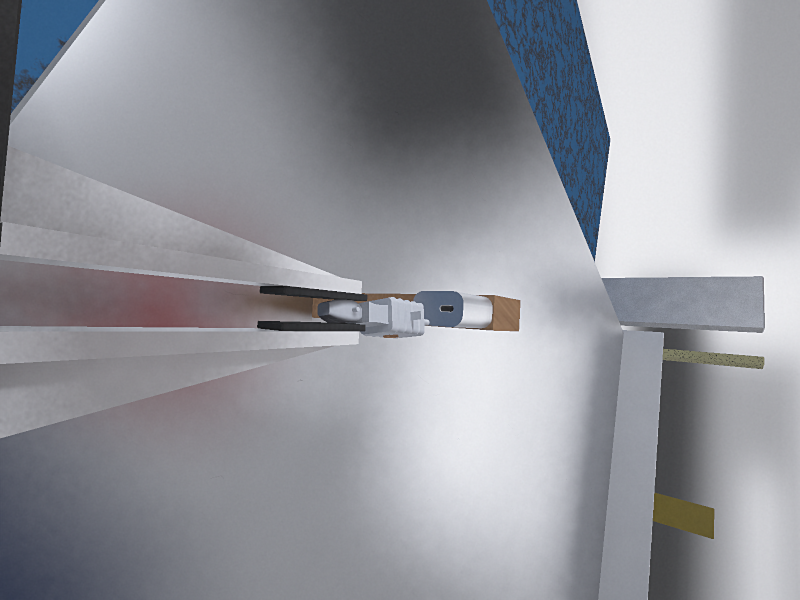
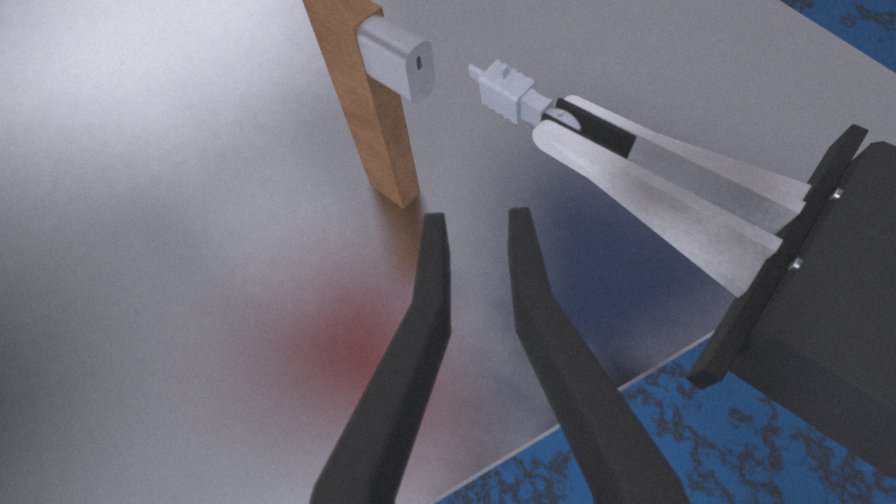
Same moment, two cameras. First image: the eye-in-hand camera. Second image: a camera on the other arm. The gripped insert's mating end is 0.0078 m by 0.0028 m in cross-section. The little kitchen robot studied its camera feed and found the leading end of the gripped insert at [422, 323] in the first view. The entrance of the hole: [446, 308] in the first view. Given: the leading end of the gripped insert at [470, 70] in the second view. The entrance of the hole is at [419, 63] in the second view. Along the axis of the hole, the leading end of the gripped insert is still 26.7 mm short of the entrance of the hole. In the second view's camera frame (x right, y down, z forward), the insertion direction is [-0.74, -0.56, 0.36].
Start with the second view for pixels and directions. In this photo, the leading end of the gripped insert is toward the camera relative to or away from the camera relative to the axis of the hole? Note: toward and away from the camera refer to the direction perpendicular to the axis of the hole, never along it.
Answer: Away
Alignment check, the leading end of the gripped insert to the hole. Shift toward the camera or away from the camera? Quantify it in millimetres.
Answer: Toward, 2.9 mm
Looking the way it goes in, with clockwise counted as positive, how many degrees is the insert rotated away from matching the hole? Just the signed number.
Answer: -9.3
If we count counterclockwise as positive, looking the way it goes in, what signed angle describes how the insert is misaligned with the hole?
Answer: 9.3°
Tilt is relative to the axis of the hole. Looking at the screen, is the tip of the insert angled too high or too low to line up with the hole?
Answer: Too high
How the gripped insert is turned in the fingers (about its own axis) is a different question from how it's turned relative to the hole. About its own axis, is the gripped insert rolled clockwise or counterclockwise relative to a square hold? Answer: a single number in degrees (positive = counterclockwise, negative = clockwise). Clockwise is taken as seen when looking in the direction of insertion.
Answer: 9.3
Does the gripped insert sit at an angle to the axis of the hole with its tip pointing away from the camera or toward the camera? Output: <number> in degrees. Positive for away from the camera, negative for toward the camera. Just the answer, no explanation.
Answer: 2.1
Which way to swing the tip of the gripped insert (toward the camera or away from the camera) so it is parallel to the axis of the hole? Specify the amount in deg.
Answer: Toward, 2.1°
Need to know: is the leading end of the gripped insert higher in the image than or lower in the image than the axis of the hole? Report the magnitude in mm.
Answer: Higher, 8.6 mm
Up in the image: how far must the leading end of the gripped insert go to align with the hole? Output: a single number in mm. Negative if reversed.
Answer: -8.6
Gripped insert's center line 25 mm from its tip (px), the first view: [389, 318]
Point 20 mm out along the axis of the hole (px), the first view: [425, 306]
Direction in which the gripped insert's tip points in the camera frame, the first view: [0.60, 0.13, 0.79]
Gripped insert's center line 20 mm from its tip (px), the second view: [502, 89]
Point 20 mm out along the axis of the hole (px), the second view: [449, 80]
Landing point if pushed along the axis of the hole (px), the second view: [430, 48]
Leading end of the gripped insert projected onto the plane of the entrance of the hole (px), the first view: [451, 324]
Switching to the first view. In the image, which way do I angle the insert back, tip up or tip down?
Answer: Tip up
